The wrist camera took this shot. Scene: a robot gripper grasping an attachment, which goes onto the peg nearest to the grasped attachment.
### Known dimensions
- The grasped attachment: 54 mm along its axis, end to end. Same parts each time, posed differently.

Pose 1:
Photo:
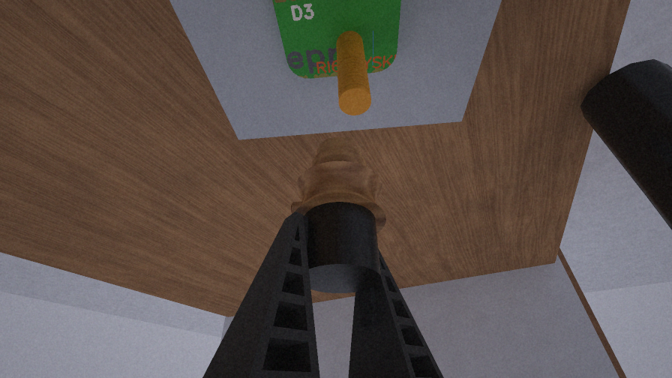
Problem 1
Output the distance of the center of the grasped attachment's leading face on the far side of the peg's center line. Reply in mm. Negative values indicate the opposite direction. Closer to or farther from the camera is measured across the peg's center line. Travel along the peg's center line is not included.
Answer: 5.9
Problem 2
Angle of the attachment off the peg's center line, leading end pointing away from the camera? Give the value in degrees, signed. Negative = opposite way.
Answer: 1
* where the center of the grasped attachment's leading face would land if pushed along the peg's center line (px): (337, 114)

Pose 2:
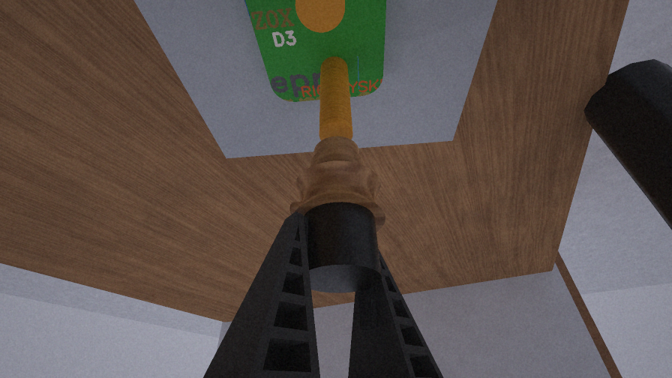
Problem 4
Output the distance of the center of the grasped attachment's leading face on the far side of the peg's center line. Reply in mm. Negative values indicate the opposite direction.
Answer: 0.0
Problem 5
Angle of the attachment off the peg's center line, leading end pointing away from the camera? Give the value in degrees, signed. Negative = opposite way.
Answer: 0
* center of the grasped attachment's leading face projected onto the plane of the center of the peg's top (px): (336, 135)

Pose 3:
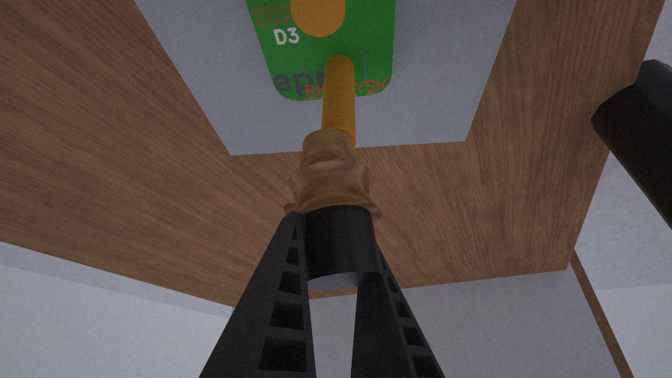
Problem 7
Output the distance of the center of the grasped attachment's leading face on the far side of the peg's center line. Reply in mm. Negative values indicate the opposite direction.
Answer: -2.5
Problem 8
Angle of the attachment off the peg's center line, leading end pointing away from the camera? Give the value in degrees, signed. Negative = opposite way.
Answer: -5
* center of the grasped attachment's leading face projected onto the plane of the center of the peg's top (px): (326, 137)

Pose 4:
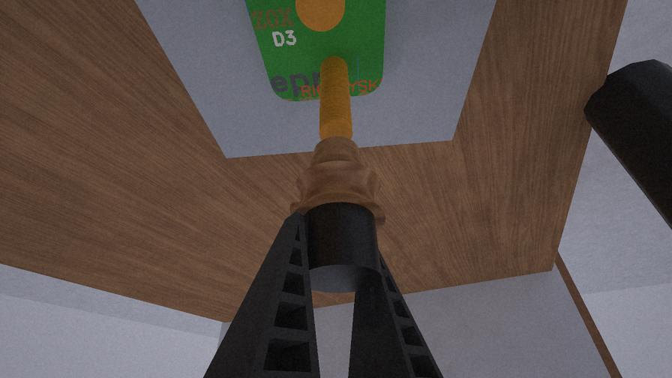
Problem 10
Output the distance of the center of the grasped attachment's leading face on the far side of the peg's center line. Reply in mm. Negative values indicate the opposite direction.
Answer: 0.0
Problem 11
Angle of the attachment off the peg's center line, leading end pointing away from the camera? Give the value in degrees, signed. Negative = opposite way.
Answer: 0
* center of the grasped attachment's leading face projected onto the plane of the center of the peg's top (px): (335, 134)
